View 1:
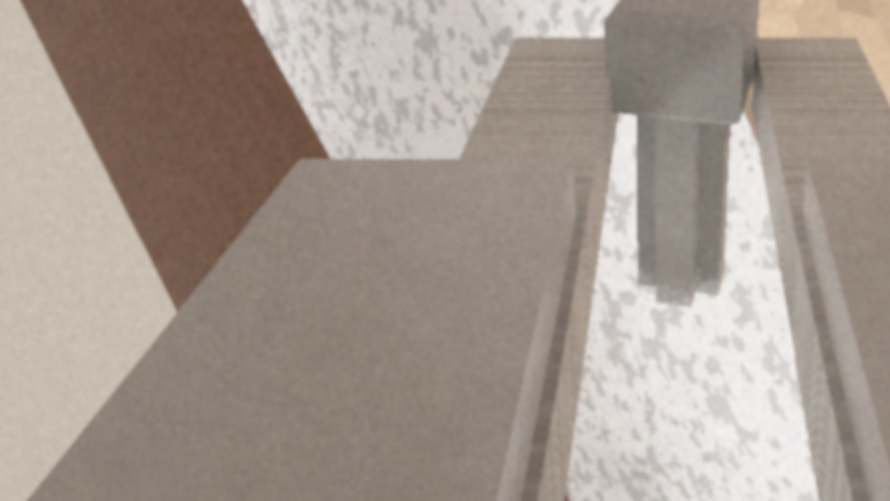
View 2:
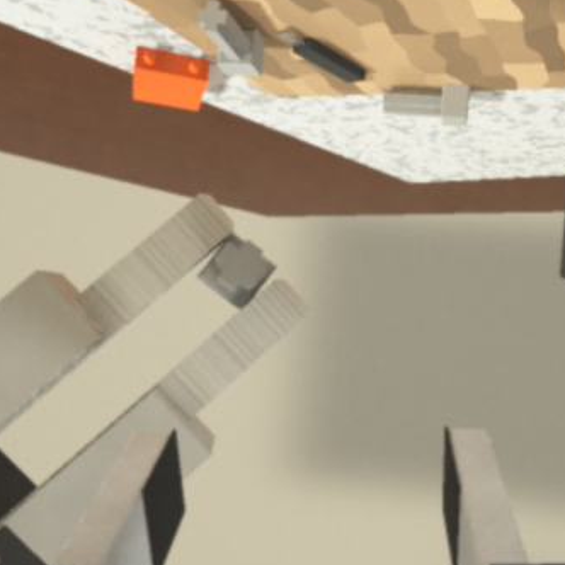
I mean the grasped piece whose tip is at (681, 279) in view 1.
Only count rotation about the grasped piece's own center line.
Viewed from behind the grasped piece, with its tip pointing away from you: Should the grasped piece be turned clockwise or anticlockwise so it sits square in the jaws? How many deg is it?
11.1° anticlockwise
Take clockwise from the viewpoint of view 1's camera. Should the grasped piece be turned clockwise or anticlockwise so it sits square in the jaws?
Anticlockwise
